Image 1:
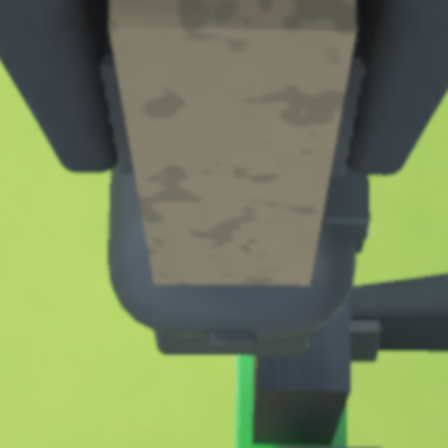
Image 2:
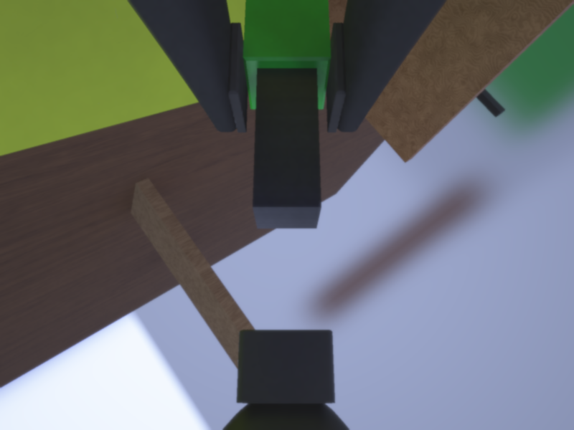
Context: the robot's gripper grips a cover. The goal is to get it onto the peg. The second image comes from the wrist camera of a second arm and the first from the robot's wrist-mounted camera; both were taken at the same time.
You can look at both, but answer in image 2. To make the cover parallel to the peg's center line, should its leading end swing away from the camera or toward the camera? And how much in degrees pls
0 degrees

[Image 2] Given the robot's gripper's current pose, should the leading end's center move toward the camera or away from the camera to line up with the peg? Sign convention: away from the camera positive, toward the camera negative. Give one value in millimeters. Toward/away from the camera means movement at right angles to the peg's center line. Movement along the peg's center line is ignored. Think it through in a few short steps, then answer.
Image 2: leading end at (286, 332), peg at (286, 218)
Image 1: leading end at (232, 285), peg at (303, 345)
Let g be the gap along the axis, d the offset away from image 2's camera, and s the offset to the right in image 2
s ≈ -0.1 mm
In image 2 it looks 24.7 mm out along the axis: 0.94 g + 0.33 d = 24.7
In image 1 it looks -10.1 mm across the axis (right is positive): -0.98 d + 0.18 s = -10.1
Solving: g = 22.7 mm, d = 10.3 mm
Answer: -10.3

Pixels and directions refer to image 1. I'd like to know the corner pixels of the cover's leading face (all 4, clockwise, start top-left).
(159, 216), (305, 217), (307, 357), (155, 356)

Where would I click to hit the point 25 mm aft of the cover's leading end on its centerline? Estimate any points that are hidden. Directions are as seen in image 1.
(232, 197)

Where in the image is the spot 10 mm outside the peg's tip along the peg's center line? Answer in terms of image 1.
(308, 321)

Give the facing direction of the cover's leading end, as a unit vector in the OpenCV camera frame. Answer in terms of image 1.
[-0.03, 0.27, 0.96]

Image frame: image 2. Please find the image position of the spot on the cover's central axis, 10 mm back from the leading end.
(286, 382)

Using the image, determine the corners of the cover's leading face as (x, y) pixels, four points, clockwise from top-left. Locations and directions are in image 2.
(238, 329), (333, 329), (325, 335), (248, 335)

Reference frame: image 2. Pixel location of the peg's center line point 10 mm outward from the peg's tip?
(286, 265)

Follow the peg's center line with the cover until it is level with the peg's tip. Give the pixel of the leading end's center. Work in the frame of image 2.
(286, 233)

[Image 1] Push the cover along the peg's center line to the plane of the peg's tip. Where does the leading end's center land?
(231, 343)

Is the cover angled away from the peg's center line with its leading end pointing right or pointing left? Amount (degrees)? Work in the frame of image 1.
0 degrees
